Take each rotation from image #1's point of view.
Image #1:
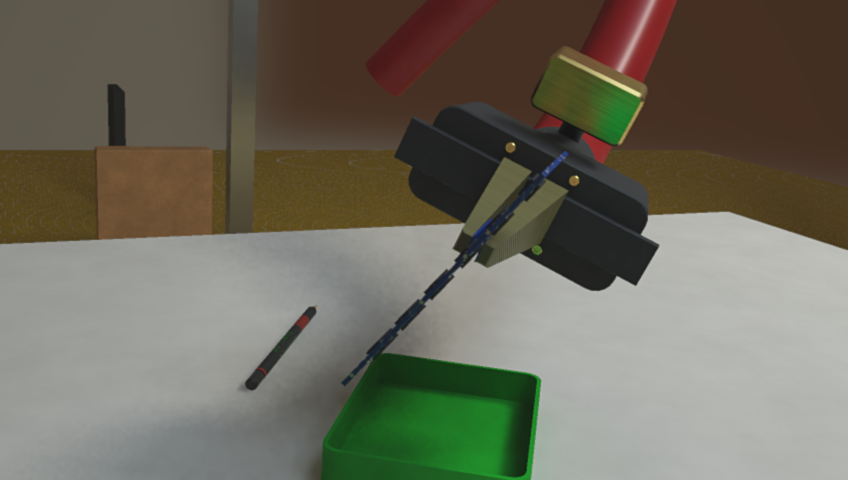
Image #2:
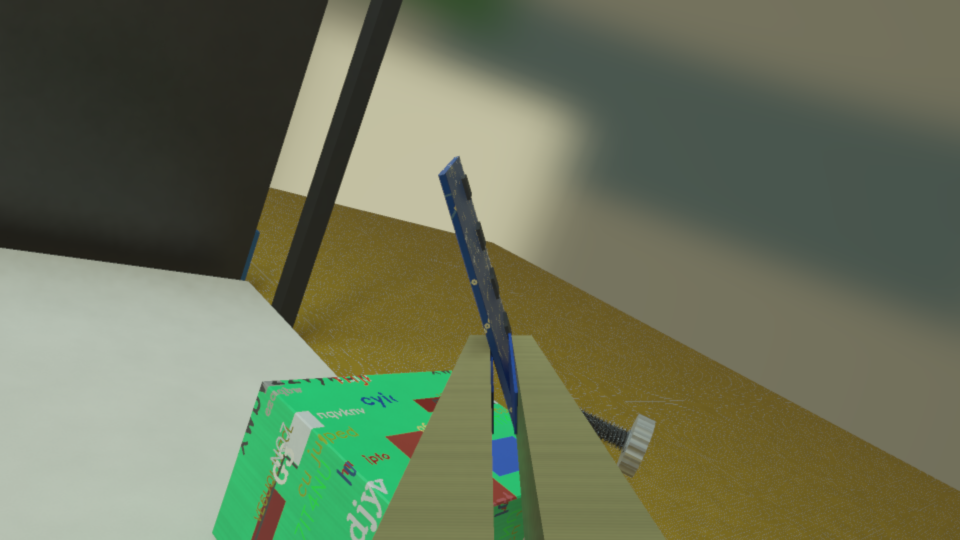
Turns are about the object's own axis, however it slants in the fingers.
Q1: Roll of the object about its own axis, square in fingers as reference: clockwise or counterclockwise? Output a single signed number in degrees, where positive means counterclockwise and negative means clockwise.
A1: -16

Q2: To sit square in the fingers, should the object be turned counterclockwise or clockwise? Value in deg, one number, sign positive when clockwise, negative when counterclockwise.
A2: -16
